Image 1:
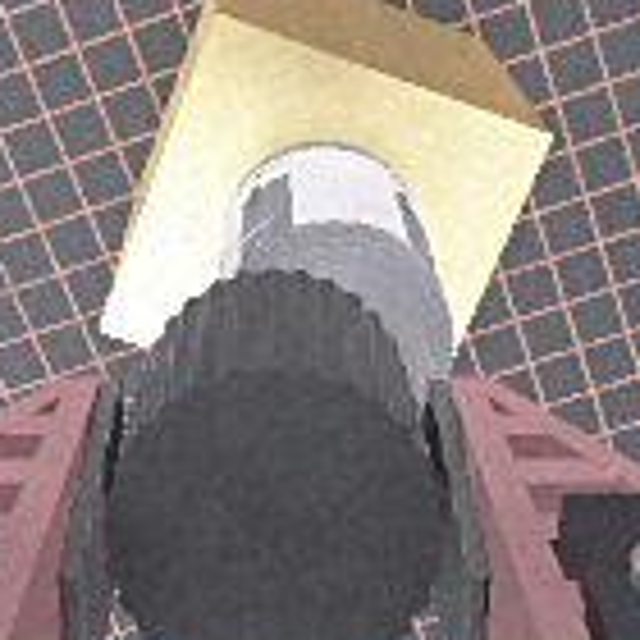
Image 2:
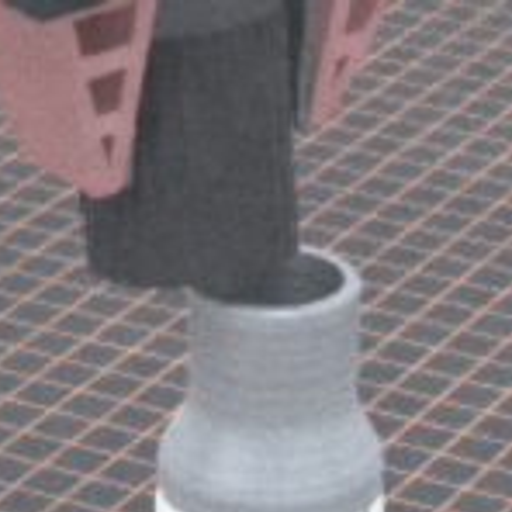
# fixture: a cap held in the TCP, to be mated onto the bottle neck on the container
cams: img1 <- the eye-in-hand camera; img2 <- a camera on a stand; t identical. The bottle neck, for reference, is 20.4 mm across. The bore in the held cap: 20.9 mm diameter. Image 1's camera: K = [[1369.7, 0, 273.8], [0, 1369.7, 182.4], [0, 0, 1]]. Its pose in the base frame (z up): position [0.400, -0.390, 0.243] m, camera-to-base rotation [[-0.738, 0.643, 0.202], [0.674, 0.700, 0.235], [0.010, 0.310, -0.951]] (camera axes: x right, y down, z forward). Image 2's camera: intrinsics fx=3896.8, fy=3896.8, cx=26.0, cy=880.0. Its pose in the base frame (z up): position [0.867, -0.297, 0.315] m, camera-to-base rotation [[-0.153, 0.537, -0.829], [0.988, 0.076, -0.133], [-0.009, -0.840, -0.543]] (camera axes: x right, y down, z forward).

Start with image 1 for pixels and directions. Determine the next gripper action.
Swing the cap's back end 8° farther from the camera, pivoting on its leading end. Move the cap 7 mm right and 7 mm farther from the camera. Then push it straight on.
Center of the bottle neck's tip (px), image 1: [347, 446]
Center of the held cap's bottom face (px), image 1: [274, 398]
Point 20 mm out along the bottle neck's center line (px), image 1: [361, 563]
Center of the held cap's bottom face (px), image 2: [192, 253]
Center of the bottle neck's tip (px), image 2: [275, 277]
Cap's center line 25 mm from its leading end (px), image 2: [175, 46]
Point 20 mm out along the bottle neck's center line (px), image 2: [279, 118]
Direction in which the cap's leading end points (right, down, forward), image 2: [0.10, 0.88, 0.46]
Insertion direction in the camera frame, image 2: [0.01, 0.84, 0.54]
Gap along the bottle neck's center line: 3 mm
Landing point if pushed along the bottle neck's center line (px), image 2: [192, 275]
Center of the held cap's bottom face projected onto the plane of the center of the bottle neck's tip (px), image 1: [274, 384]

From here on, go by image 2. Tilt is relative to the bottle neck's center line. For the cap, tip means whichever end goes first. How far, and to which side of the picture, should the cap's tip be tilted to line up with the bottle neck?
5° to the left

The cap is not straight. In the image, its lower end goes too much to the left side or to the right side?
right
